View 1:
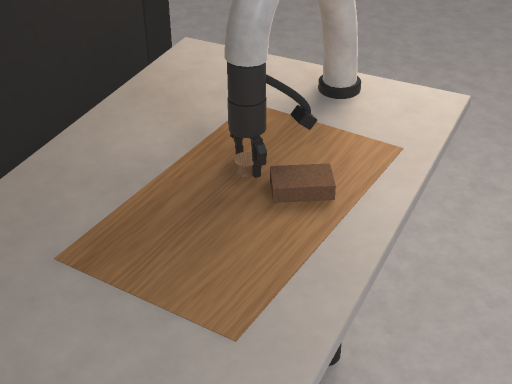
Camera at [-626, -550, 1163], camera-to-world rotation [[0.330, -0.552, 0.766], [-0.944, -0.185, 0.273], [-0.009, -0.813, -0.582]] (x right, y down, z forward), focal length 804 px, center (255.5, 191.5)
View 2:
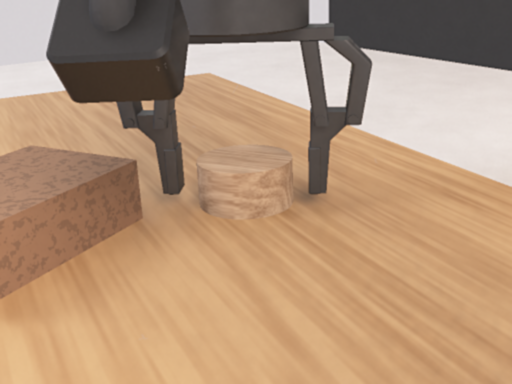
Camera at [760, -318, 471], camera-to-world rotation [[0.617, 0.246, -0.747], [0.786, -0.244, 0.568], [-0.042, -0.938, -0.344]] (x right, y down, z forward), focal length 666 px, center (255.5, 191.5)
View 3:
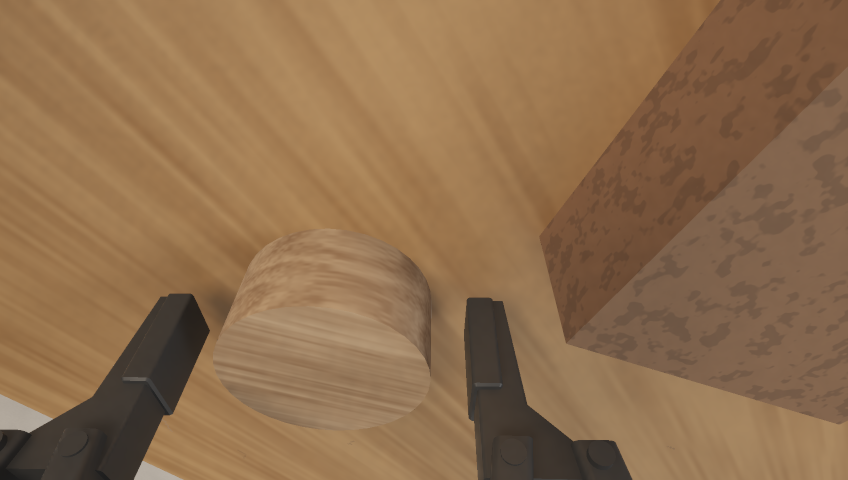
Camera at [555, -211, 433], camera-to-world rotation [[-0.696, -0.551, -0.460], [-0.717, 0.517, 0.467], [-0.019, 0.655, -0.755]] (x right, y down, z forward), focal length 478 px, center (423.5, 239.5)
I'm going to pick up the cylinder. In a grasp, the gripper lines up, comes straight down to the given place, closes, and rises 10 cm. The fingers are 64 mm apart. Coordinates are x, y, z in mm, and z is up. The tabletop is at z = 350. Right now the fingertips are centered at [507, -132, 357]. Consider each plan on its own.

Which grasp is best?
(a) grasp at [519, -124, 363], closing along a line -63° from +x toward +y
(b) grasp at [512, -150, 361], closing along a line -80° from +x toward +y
(a)

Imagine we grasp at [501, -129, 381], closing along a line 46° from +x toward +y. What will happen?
The fingers miss it, and close on air.

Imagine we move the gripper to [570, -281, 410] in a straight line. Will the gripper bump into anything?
Yes

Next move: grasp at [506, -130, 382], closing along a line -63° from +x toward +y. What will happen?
The fingers miss it, and close on air.

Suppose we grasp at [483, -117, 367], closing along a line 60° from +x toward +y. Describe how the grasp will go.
A finger catches its edge, and pushes it aside.

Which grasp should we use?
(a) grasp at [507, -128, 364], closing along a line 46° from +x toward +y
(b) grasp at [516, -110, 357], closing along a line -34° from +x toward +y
(a)
